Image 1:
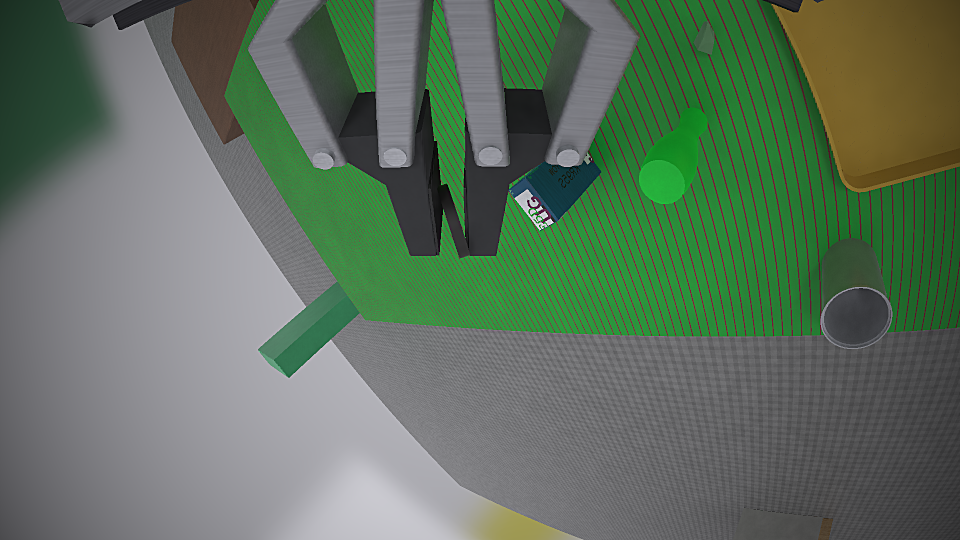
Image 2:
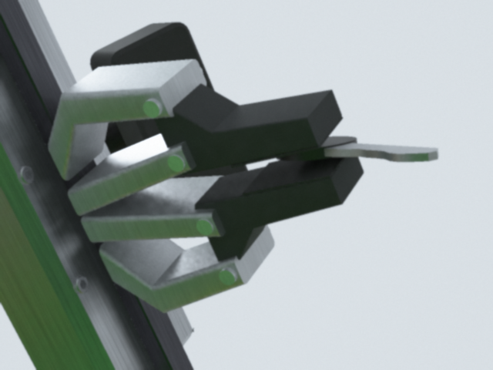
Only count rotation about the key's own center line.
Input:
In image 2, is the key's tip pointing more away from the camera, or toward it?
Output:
Toward

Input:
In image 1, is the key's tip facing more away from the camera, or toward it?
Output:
Away

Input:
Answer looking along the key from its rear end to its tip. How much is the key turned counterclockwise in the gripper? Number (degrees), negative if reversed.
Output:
18

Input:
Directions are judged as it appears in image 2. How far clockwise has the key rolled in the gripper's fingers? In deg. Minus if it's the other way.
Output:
18

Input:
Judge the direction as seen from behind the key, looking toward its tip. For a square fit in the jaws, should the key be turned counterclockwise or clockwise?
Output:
Clockwise
